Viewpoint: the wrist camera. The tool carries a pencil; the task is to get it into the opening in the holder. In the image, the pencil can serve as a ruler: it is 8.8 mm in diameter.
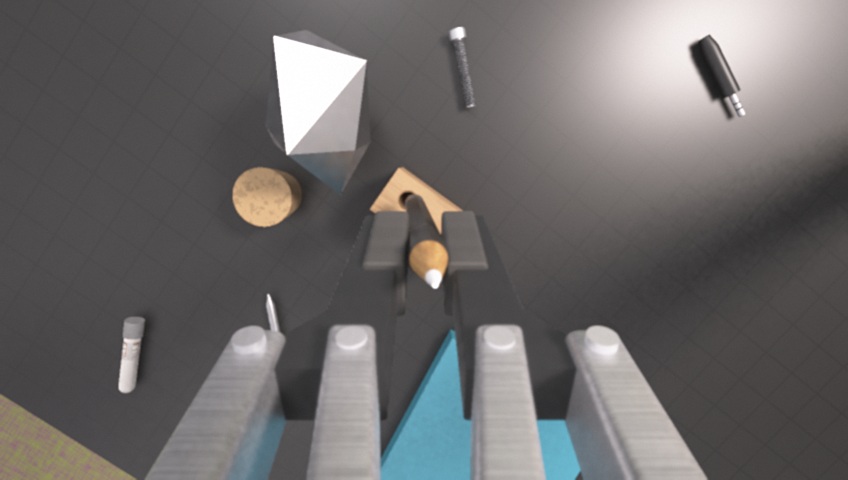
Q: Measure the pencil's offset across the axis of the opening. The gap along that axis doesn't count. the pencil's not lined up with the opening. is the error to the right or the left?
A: to the right
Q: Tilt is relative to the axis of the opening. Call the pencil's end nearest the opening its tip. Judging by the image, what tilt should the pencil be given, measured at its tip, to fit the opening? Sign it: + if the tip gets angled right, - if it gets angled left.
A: 3°
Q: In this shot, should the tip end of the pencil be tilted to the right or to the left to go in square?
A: It should be tilted to the right.
